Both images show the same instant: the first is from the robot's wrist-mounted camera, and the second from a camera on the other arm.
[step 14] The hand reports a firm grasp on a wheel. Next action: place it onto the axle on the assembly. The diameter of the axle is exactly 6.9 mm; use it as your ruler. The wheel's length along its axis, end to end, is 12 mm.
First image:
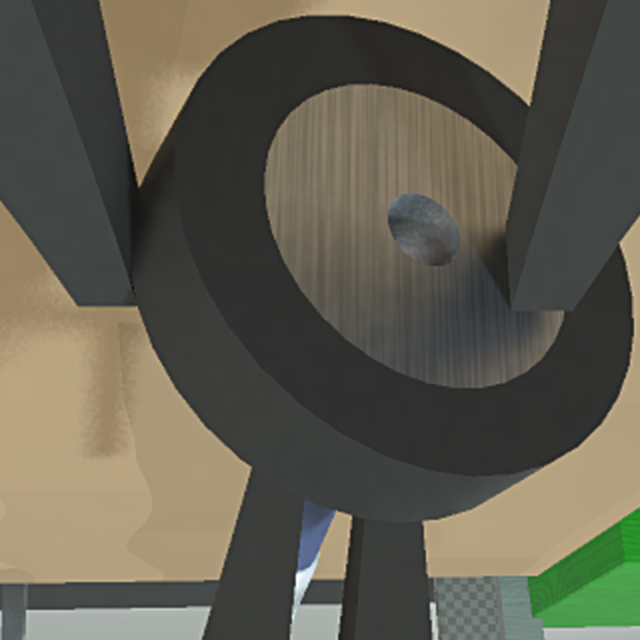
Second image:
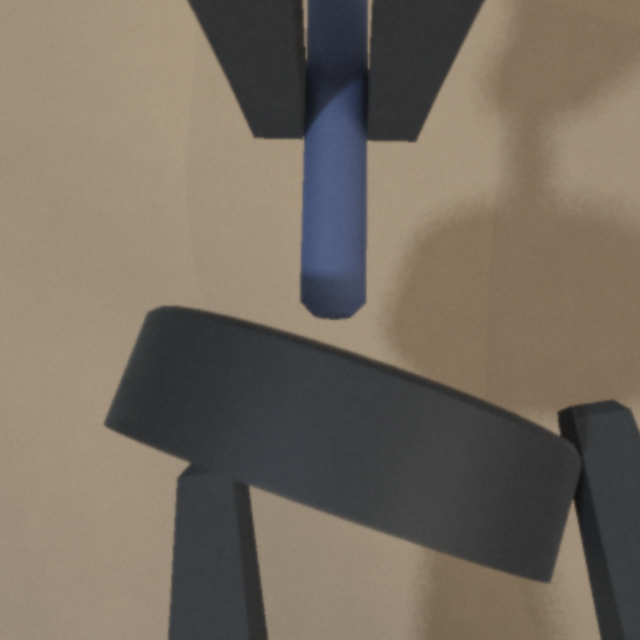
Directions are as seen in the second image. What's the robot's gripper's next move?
Tilt the wheel's tail end 18° right, pivoting on its leading end. Move the wheel 2.9 mm left. Then guide it straight on.
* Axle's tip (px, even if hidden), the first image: (375,336)
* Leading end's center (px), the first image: (357,297)
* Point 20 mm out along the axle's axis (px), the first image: (421,213)
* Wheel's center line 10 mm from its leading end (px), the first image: (412,241)
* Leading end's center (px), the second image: (361,382)
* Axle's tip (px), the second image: (332,316)
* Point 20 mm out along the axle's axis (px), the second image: (329,521)
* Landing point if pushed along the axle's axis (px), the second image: (361,316)
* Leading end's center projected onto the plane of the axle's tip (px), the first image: (345,334)
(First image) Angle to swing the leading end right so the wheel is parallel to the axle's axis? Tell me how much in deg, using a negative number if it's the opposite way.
17
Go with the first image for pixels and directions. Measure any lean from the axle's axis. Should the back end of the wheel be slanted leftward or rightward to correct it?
It should be slanted leftward.
